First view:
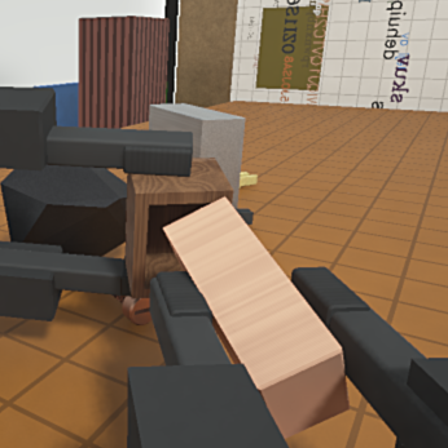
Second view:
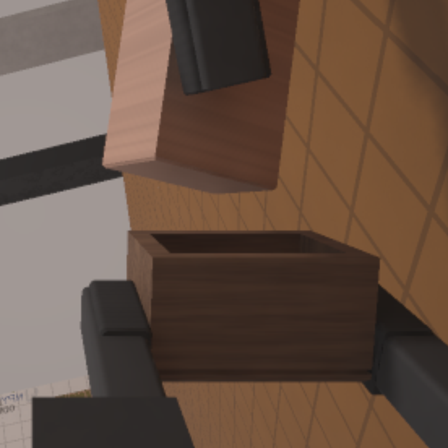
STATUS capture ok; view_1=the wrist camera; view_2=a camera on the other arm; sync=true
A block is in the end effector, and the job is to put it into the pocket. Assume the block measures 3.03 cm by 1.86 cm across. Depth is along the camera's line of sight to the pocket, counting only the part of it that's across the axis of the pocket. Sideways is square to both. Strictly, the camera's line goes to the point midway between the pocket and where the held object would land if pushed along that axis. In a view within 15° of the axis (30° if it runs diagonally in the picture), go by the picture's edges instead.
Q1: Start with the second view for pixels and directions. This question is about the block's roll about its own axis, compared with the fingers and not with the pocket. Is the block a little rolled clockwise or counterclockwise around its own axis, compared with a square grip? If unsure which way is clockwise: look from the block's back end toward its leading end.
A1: counterclockwise
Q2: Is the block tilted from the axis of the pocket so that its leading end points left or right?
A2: left
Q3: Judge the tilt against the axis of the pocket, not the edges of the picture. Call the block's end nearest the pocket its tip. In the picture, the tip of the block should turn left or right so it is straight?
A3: right
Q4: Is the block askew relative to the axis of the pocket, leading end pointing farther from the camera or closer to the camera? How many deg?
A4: closer, 15°
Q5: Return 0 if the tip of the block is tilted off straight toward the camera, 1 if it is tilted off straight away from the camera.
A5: 0
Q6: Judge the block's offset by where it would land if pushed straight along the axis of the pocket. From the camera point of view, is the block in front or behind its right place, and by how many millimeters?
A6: Behind, 2 mm
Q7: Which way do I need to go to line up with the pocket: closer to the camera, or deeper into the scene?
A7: Closer to the camera.
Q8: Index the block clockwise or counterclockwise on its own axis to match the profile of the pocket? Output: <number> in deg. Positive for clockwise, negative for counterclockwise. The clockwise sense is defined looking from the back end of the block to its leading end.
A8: 24
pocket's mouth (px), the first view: (179, 247)
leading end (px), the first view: (205, 244)
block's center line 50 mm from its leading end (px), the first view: (304, 395)
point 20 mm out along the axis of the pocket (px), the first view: (192, 287)
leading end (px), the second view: (187, 178)
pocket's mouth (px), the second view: (240, 242)
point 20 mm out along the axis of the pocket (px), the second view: (244, 143)
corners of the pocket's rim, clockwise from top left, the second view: (149, 233), (300, 233), (346, 253), (170, 253)
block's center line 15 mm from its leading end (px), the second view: (197, 108)
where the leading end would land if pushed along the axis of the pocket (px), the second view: (185, 238)
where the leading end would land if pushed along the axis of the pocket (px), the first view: (196, 221)
